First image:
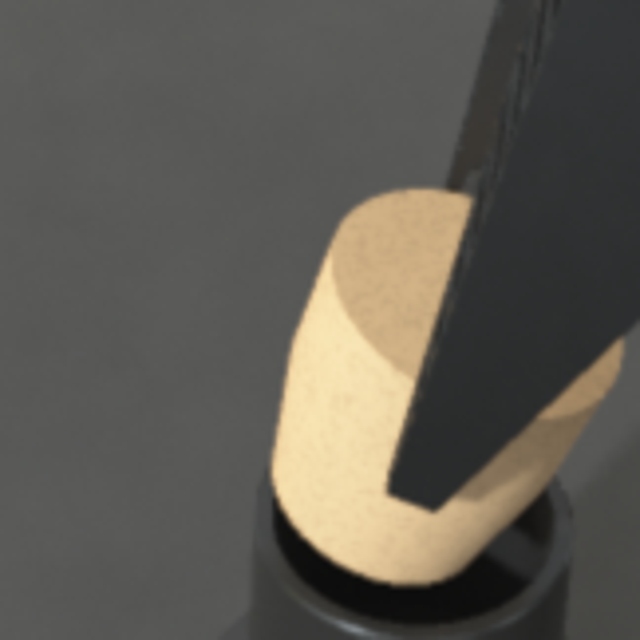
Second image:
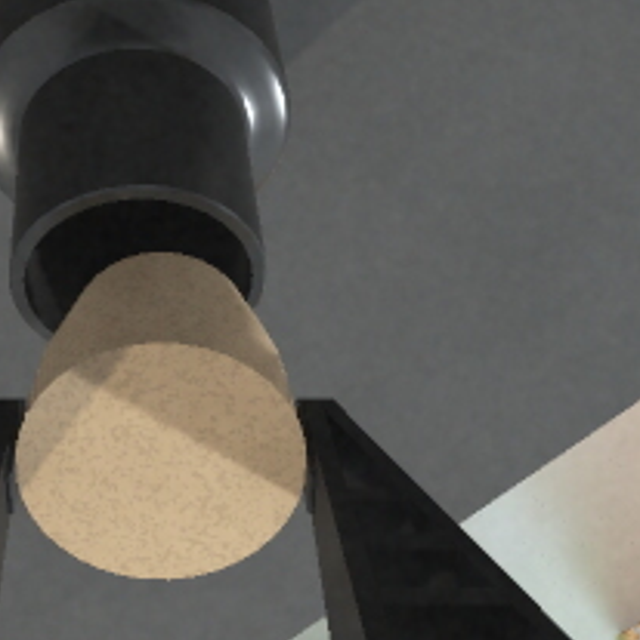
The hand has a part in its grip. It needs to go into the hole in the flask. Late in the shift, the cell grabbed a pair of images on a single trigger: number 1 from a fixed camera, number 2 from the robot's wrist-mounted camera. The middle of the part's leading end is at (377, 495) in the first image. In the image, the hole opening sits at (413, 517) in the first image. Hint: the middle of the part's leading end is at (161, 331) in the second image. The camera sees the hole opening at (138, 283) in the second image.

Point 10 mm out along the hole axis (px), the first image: (417, 454)
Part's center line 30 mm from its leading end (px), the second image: (161, 459)
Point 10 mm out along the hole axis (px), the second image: (140, 335)
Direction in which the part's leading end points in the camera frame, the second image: [0.00, -0.43, 0.90]
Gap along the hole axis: 5.7 mm
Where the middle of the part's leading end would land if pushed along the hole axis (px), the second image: (159, 302)
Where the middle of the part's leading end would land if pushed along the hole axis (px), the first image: (375, 531)

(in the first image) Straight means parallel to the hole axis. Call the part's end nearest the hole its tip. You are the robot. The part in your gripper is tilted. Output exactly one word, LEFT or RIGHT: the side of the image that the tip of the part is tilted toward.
LEFT

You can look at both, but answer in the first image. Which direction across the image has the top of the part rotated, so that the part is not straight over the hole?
Right

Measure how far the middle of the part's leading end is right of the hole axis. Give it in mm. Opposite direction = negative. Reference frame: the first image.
-4.2

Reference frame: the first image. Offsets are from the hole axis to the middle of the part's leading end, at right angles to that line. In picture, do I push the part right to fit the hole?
Yes

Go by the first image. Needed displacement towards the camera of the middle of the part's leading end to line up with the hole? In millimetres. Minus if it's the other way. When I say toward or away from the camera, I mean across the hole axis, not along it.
-2.6

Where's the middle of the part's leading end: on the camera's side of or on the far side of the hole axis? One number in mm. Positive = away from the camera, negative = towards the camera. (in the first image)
-2.6

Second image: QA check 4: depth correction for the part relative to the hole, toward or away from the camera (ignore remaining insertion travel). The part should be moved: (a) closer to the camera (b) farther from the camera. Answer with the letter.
a

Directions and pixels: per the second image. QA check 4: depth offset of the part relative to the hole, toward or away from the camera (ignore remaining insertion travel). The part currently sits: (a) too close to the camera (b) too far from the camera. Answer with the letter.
b
